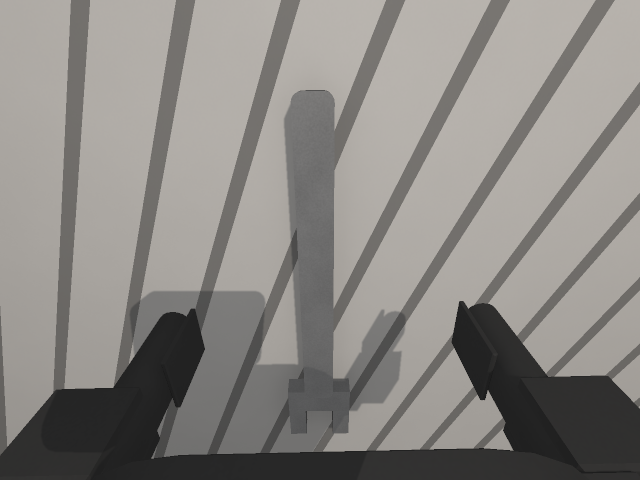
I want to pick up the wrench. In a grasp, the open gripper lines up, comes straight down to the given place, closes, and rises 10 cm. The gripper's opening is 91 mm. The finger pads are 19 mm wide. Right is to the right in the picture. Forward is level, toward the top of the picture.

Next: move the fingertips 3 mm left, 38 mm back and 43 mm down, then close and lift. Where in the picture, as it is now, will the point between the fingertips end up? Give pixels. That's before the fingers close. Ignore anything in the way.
[318, 326]

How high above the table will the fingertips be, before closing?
2 mm

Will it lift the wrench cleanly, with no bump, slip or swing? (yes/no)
yes

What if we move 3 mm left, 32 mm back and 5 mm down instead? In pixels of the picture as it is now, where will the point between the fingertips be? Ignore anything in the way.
[318, 378]

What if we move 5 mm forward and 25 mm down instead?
[325, 274]
